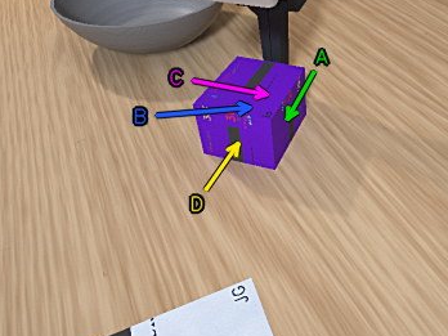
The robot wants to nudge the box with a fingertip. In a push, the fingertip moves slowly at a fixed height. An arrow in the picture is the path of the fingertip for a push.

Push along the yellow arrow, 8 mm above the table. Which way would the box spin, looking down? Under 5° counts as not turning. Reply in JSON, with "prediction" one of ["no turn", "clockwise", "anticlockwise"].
{"prediction": "no turn"}
